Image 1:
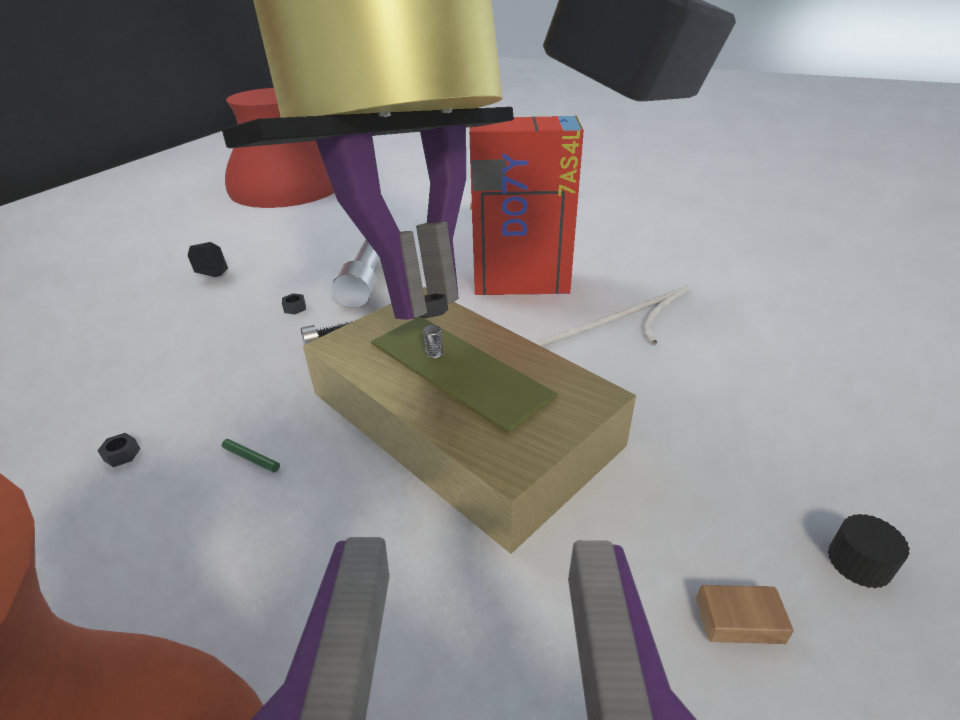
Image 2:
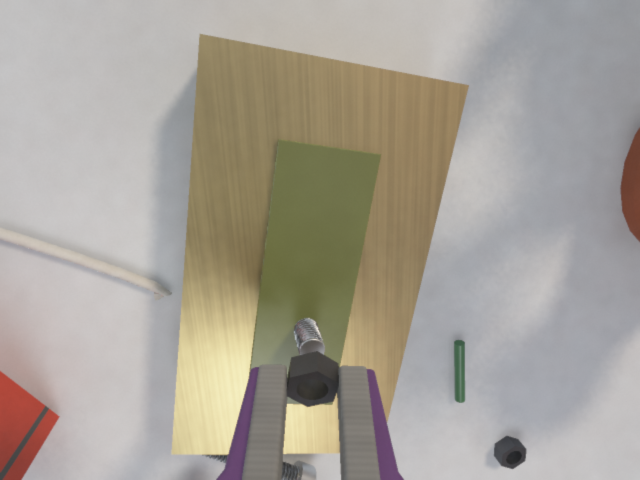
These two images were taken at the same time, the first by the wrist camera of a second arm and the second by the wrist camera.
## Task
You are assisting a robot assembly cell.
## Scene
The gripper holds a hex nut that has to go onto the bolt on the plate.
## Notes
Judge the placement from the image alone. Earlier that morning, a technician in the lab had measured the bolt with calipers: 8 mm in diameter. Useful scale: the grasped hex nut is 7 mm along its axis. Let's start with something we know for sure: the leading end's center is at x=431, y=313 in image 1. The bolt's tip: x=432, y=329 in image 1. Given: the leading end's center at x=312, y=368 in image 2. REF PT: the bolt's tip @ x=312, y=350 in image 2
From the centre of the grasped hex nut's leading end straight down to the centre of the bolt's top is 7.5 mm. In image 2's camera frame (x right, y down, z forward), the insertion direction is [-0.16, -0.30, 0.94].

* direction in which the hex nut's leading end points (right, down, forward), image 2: [0.01, -0.54, 0.84]
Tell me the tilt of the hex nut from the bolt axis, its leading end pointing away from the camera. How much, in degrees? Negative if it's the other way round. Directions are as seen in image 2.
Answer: -13
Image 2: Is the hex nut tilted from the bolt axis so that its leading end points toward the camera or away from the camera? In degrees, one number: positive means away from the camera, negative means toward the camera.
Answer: -13
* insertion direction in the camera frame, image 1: [0.02, 0.80, 0.60]
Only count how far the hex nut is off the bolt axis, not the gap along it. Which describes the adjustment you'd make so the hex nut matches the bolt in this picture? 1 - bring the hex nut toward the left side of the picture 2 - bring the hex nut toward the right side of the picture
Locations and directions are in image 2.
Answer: 2
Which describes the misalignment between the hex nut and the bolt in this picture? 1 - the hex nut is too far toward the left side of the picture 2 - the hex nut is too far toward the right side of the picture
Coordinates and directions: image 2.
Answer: 1
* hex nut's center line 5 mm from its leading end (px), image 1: x=429, y=302
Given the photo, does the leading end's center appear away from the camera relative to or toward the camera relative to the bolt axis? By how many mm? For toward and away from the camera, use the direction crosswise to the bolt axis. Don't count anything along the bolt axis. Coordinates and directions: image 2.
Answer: 0.3 mm away
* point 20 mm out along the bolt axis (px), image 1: x=428, y=289
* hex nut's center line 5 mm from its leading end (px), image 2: x=312, y=384
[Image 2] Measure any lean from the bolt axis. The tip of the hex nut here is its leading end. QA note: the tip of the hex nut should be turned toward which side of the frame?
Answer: Left
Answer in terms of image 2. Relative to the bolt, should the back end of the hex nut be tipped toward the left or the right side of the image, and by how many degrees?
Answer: Toward the right side, 13 degrees
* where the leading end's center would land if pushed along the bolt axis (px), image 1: x=433, y=327
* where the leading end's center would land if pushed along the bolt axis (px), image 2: x=308, y=353
